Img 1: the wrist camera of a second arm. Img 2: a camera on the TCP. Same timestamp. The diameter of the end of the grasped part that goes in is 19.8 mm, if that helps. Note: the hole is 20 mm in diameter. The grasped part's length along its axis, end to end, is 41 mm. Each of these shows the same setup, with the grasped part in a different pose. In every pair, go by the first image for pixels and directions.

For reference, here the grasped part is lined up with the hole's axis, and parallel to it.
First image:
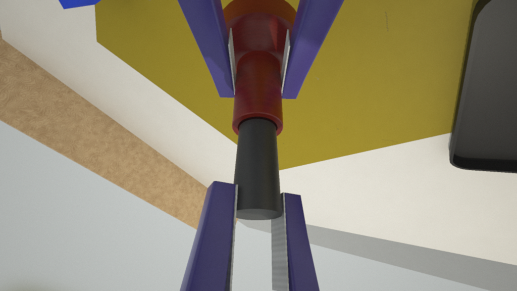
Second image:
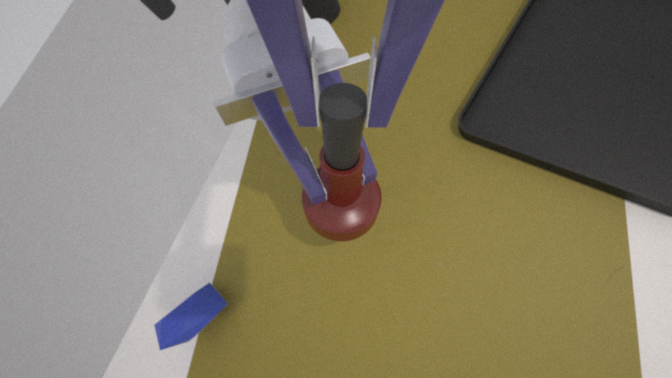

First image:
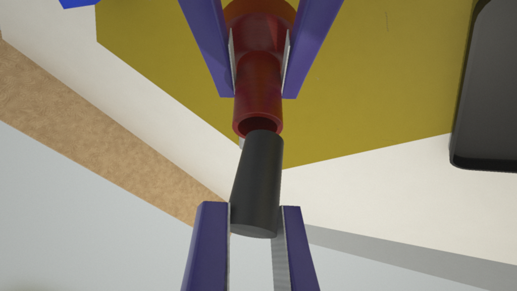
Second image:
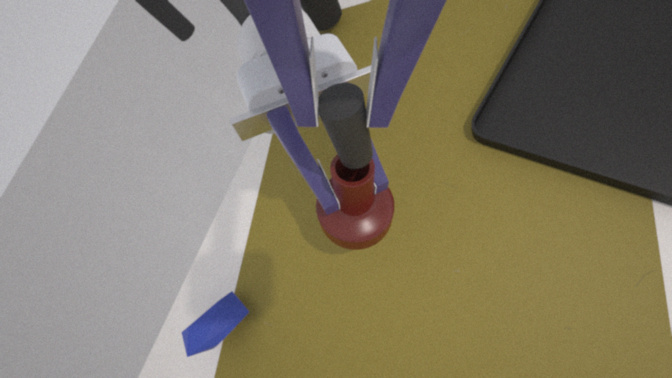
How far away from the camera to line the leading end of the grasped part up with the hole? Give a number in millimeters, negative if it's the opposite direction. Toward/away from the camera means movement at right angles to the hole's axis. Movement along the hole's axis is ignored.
1

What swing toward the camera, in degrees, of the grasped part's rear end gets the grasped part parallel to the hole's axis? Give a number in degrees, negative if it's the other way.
-3.2

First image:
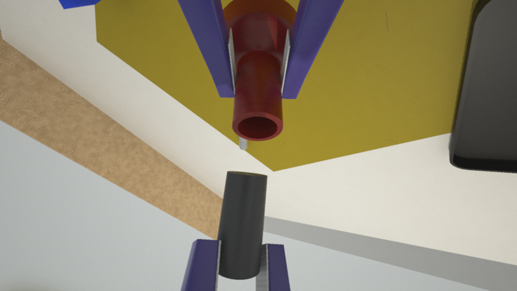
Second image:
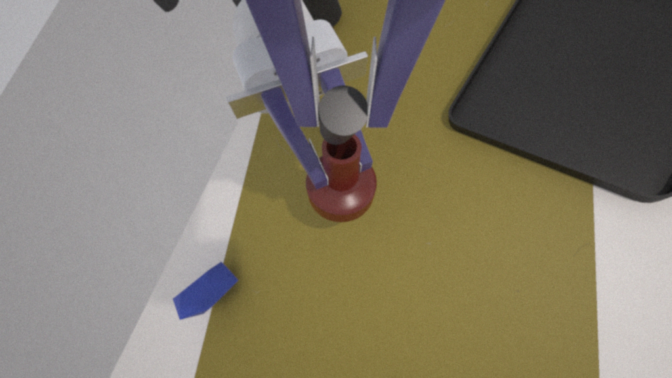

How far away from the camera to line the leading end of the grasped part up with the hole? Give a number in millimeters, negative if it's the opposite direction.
-2

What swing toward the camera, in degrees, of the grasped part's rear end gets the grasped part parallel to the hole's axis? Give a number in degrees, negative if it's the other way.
26.4

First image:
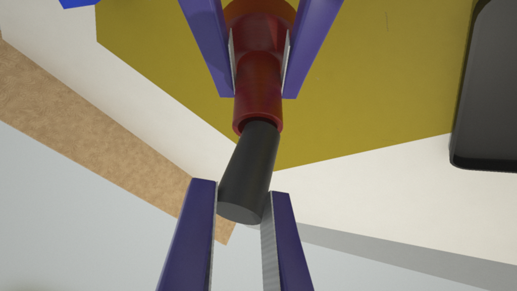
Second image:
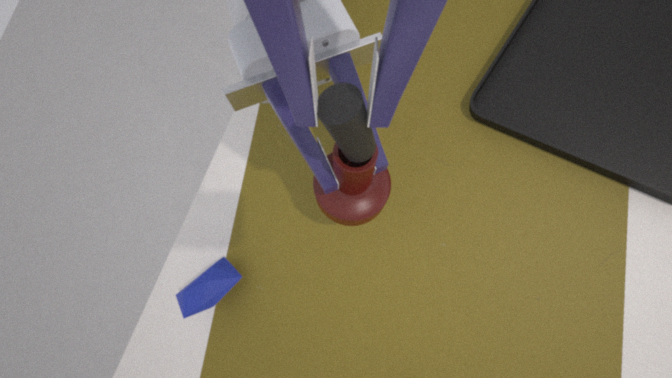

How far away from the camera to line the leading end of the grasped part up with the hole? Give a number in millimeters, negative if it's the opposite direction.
0

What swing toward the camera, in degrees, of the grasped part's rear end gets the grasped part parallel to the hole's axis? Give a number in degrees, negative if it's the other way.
-7.1

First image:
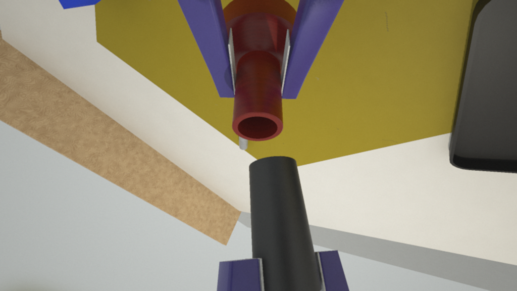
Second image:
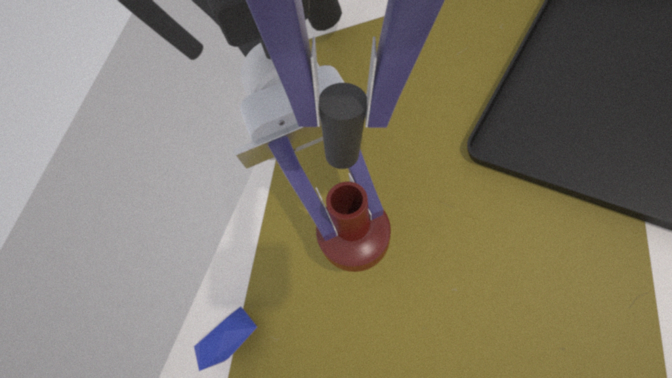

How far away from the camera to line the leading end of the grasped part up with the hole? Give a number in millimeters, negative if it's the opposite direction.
13

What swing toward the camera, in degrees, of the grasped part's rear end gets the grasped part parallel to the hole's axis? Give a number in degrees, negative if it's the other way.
4.0

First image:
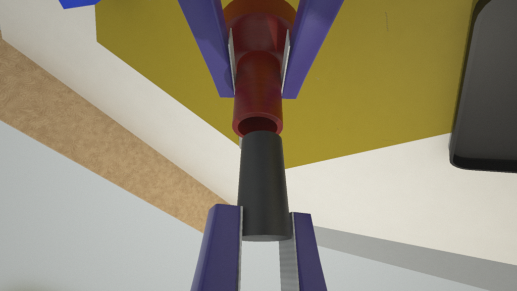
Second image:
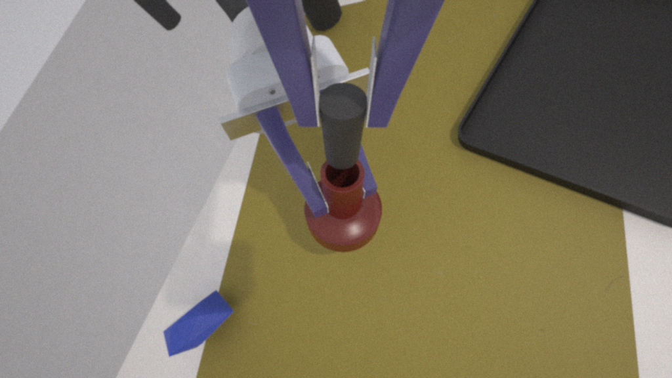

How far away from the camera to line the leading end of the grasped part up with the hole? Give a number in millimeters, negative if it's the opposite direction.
5

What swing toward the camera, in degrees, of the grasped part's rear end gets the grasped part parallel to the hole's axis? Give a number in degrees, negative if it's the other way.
0.6
